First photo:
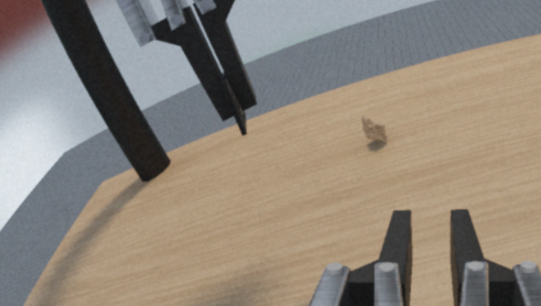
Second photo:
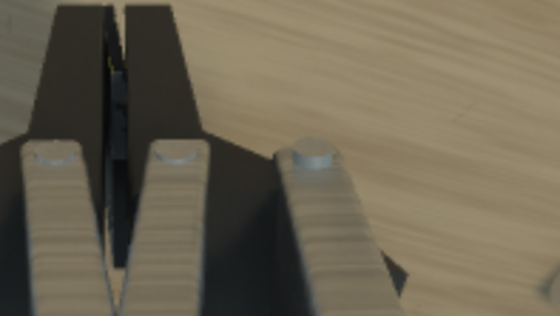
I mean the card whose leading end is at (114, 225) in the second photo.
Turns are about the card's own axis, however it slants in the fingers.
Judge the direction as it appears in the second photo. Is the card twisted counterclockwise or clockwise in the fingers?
Counterclockwise
